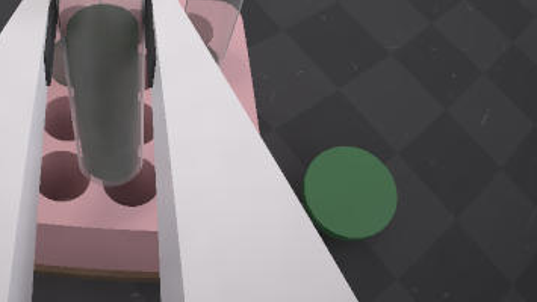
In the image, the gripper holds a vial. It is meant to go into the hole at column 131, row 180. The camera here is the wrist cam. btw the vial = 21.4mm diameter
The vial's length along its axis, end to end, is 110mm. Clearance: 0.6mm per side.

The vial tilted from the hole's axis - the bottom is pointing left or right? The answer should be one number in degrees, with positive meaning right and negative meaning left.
+6
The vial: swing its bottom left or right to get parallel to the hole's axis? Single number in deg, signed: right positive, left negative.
-6
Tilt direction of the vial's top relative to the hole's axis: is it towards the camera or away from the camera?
Away
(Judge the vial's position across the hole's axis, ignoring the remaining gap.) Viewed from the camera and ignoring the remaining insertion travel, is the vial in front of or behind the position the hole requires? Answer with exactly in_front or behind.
in_front
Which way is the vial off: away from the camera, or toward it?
toward
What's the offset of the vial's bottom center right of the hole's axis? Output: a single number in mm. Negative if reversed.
-8.4
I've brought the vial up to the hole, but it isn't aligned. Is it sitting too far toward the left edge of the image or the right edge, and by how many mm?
The left edge, 8.4 mm
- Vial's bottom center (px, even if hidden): [110, 160]
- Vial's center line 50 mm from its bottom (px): [104, 58]
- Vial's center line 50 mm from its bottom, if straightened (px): [121, 74]
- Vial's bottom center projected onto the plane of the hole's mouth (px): [106, 196]
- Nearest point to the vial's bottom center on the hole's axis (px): [139, 142]
